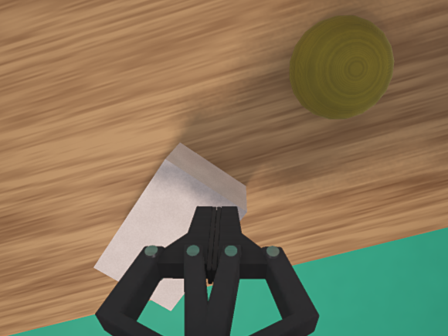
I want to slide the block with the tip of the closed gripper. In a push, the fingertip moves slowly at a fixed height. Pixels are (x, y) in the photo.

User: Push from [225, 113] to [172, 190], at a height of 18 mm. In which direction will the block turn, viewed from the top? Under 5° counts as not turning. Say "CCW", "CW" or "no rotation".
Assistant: CCW
